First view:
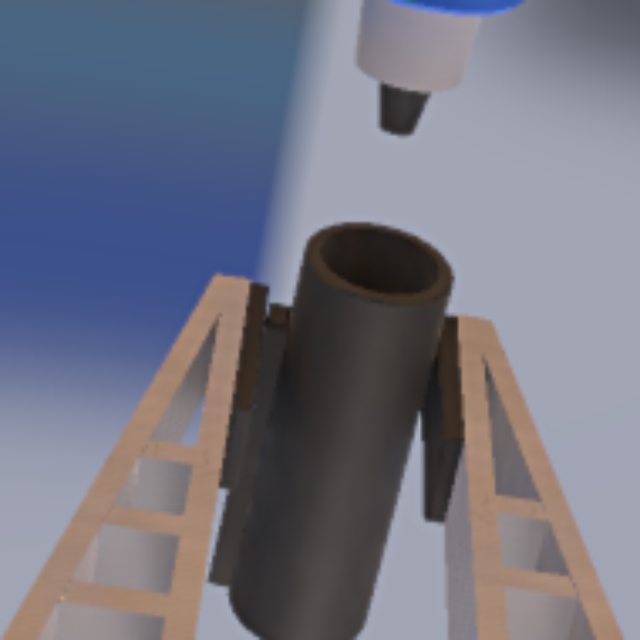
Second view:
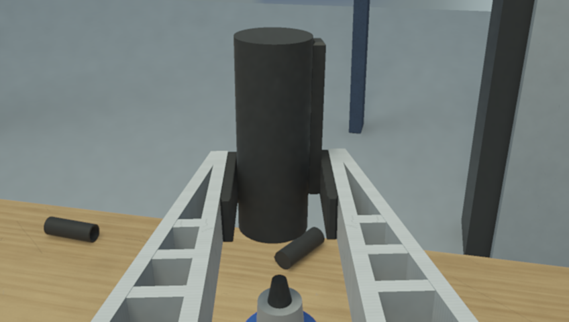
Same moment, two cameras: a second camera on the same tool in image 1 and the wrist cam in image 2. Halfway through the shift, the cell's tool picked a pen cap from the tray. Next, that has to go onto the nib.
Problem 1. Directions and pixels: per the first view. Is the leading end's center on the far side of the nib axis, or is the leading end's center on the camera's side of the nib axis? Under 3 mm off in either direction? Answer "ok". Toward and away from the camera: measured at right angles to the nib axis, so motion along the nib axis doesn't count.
ok

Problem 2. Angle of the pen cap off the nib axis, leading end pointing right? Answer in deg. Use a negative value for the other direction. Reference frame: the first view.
+2

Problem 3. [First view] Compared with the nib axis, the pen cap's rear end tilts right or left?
Left

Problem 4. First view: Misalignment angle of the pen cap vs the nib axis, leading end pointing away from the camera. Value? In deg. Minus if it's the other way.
-2

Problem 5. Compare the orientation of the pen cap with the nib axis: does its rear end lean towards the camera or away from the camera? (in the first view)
Away
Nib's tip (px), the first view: [396, 127]
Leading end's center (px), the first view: [380, 260]
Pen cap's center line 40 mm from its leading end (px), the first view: [302, 584]
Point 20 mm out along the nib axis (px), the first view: [359, 309]
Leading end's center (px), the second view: [273, 225]
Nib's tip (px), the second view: [279, 279]
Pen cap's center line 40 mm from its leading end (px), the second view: [273, 45]
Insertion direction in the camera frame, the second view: [0.01, 0.89, 0.45]
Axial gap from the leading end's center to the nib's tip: 1.4 cm
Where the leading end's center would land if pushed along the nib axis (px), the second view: [274, 278]
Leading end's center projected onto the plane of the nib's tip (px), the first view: [407, 128]
